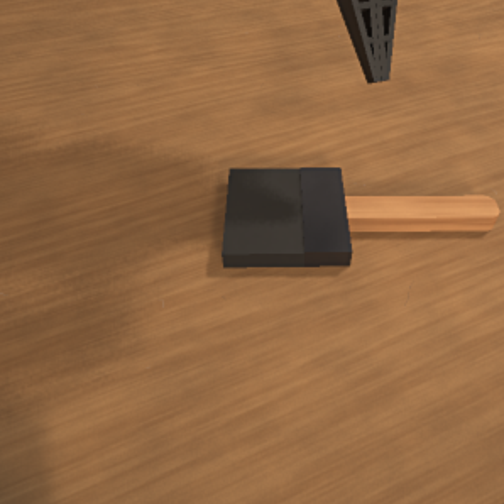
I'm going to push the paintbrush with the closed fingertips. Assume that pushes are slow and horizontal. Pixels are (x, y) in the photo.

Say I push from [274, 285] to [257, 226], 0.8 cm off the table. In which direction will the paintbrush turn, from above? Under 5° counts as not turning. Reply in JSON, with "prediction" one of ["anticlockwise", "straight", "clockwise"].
{"prediction": "clockwise"}
